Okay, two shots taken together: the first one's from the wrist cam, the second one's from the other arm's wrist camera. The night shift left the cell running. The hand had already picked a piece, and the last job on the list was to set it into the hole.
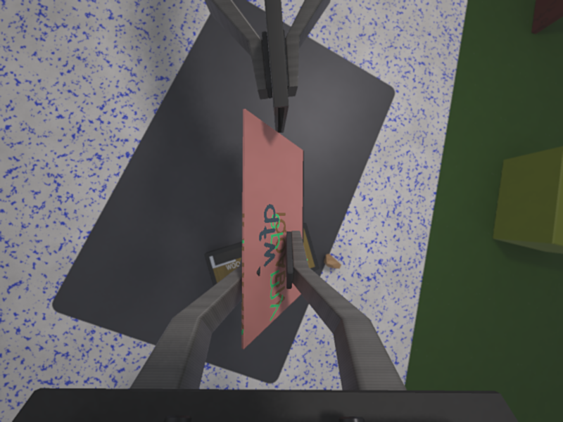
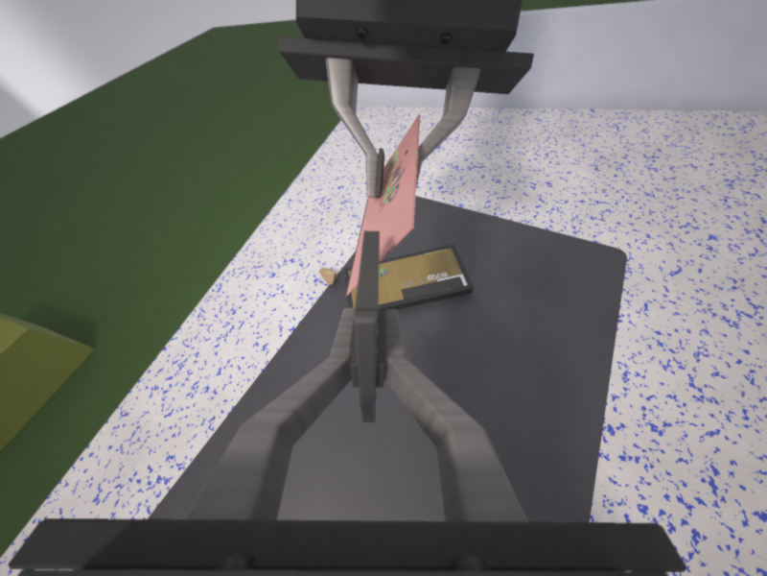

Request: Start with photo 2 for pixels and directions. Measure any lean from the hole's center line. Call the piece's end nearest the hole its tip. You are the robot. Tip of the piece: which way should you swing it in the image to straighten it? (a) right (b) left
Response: a
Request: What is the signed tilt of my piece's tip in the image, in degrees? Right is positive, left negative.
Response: -5°
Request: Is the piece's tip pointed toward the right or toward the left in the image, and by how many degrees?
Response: Toward the left, 5°
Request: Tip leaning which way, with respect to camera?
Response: Away from the camera.
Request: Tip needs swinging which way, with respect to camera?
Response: Toward the camera.
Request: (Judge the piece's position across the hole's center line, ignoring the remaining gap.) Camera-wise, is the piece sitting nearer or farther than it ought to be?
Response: nearer
